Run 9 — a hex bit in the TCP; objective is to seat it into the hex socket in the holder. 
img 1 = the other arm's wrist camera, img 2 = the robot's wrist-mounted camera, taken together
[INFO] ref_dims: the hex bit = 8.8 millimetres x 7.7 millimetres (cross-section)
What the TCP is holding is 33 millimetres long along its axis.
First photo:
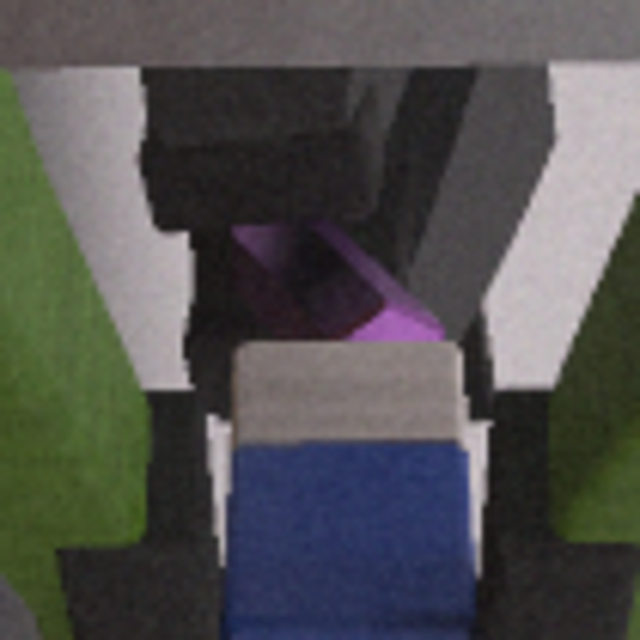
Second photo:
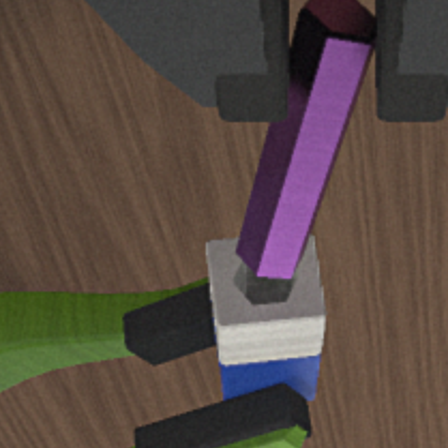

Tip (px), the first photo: [390, 366]
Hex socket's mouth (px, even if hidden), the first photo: [348, 446]
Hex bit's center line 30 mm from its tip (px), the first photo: [289, 262]
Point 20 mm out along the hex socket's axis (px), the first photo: [347, 288]
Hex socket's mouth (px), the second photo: [265, 277]
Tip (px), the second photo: [268, 258]
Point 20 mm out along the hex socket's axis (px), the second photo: [266, 189]
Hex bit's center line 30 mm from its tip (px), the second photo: [335, 40]
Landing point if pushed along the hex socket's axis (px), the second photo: [267, 295]
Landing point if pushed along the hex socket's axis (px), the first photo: [392, 444]
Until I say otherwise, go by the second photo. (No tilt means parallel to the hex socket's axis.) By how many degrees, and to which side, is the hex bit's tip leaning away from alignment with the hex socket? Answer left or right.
13 degrees, left
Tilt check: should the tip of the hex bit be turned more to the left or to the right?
right
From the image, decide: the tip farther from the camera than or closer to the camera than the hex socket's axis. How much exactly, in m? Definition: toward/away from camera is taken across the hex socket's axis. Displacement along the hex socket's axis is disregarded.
Closer, 0.0027 m
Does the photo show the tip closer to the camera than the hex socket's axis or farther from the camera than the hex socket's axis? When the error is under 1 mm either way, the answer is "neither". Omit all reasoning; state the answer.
Closer
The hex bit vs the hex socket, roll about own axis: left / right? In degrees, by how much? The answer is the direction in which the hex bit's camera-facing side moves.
0°
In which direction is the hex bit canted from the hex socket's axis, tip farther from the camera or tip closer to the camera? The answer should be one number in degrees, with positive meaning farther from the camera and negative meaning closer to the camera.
-16
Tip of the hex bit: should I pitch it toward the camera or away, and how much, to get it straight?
Away, 16°
